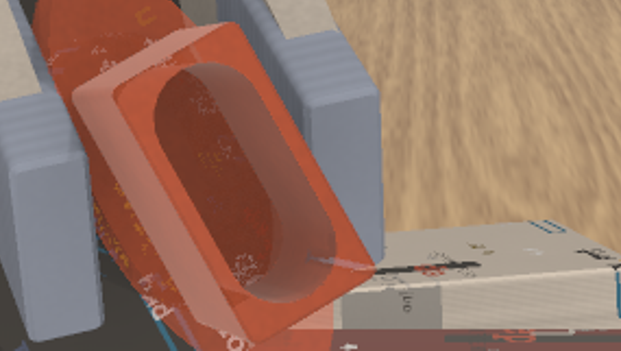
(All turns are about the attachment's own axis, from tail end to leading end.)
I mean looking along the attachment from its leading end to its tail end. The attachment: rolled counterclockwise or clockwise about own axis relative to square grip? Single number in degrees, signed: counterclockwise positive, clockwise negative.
17

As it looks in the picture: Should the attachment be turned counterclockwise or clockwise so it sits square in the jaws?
clockwise

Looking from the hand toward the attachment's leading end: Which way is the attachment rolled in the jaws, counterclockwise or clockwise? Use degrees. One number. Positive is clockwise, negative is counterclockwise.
17

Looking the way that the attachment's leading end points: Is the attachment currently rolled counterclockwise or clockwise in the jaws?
clockwise
